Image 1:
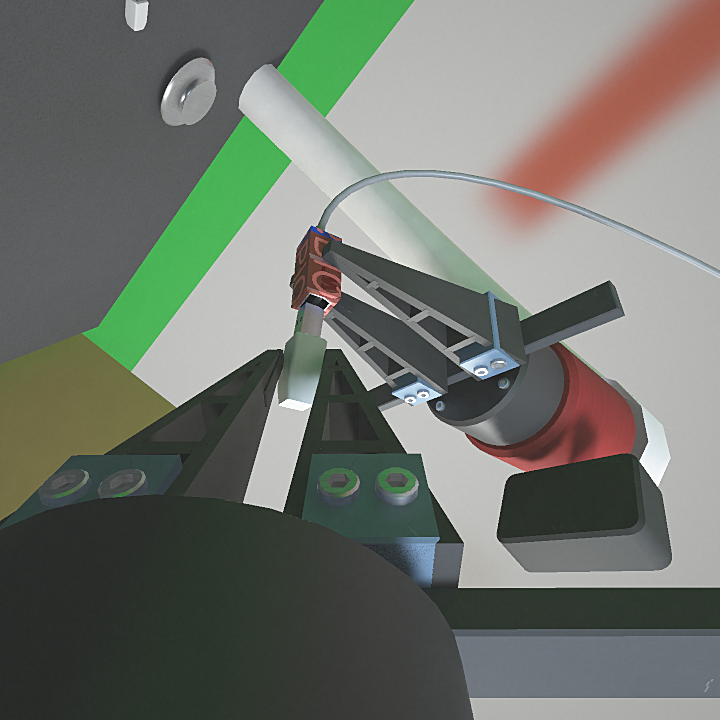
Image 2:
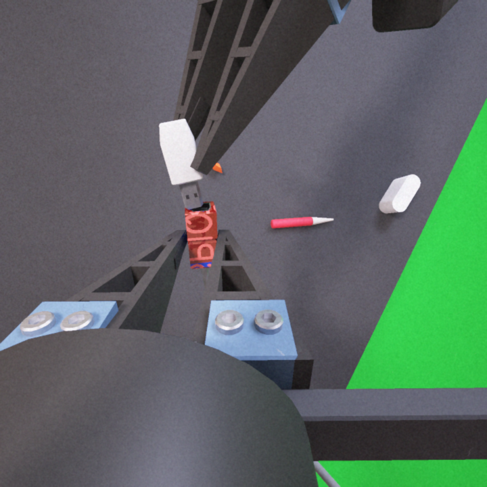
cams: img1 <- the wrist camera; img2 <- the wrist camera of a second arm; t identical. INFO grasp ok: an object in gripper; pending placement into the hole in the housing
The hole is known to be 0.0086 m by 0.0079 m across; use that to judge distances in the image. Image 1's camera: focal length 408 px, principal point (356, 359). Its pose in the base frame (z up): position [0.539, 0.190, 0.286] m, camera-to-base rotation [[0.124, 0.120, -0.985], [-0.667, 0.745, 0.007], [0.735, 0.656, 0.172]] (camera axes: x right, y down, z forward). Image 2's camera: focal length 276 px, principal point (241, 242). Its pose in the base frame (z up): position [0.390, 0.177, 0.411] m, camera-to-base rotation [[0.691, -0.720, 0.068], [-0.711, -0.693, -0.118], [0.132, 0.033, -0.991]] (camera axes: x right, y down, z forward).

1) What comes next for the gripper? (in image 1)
Swing the object's tail end 5 degrees right and 8 degrees to the near side, pivoting on its tip. Roll it 2 degrees clockwise, as seen from its tail end. Shift the object 1.1 mm right and 2.2 mm to the near side. Then push it straight in.
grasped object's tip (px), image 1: (311, 309)
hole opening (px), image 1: (315, 304)
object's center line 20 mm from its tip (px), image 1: (302, 363)
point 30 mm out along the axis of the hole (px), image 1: (310, 383)
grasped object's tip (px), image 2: (194, 205)
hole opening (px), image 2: (200, 207)
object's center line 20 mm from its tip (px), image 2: (182, 159)
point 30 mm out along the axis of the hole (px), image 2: (195, 135)
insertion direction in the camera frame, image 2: [-0.01, 0.85, 0.52]
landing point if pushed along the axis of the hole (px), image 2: (194, 207)
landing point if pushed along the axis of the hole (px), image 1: (311, 307)
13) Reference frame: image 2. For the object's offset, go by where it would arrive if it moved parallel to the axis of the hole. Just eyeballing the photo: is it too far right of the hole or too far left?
It's too far left.
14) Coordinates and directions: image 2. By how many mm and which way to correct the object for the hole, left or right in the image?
2.5 mm right
